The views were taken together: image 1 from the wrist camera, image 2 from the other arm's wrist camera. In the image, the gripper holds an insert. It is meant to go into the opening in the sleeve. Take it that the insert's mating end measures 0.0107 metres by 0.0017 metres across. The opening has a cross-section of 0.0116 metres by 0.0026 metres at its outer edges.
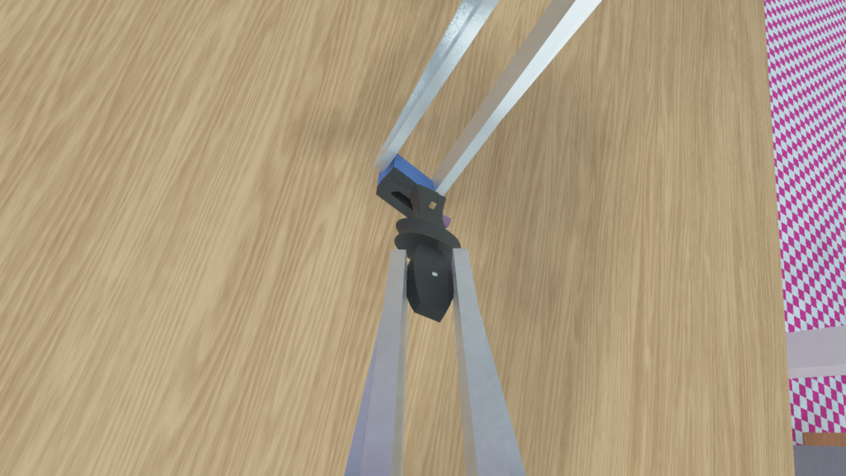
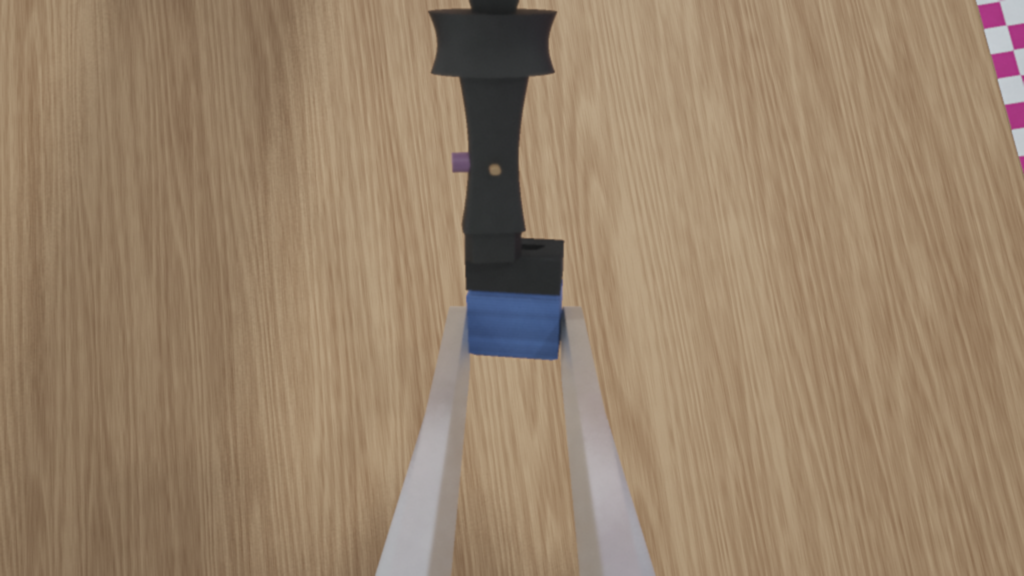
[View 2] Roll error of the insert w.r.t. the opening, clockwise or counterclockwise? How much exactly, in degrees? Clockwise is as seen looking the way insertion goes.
Counterclockwise, 14°
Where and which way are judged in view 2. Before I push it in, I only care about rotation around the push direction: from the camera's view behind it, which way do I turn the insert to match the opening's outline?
Clockwise
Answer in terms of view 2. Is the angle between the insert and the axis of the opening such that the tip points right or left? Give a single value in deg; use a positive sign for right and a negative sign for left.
-1
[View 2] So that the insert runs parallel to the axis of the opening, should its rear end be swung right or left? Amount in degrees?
Left, 1°
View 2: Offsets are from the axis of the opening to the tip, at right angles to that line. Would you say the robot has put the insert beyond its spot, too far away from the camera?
No
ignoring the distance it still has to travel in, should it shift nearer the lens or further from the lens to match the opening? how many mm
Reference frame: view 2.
further from the lens, 7.5 mm
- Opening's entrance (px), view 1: [405, 200]
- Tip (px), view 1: [427, 190]
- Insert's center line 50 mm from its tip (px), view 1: [429, 263]
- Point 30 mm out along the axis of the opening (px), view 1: [404, 242]
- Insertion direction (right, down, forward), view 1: [-0.02, -0.47, 0.88]
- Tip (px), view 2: [493, 260]
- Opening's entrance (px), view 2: [515, 246]
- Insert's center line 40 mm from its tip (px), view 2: [493, 36]
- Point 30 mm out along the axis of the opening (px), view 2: [515, 92]
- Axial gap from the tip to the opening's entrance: 0.5 mm
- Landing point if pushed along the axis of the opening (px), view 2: [493, 263]
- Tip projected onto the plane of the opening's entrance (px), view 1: [427, 189]
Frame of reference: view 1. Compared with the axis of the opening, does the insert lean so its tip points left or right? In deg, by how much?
Right, 1°
